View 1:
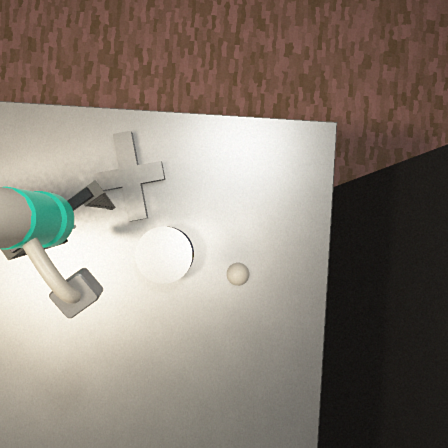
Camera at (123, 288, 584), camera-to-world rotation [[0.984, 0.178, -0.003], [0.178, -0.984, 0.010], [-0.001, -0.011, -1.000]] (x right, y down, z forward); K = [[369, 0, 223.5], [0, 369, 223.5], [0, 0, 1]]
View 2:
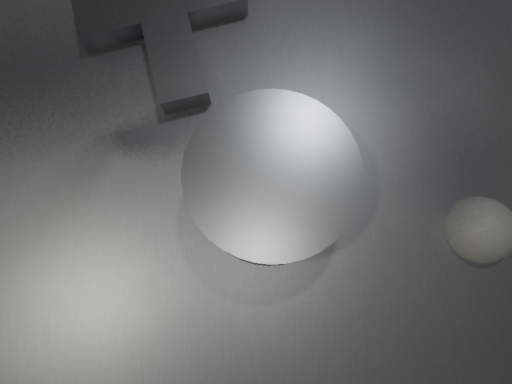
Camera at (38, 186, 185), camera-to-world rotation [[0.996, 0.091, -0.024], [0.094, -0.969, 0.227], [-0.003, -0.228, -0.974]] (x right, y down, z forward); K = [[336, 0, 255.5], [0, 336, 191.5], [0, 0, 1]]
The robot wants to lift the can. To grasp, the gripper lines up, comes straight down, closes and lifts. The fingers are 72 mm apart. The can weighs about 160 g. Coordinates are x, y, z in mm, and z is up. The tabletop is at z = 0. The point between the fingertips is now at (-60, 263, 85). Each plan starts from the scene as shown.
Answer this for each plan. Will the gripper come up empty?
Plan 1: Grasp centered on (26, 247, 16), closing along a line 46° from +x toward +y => Yes
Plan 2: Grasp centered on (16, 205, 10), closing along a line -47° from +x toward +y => Yes
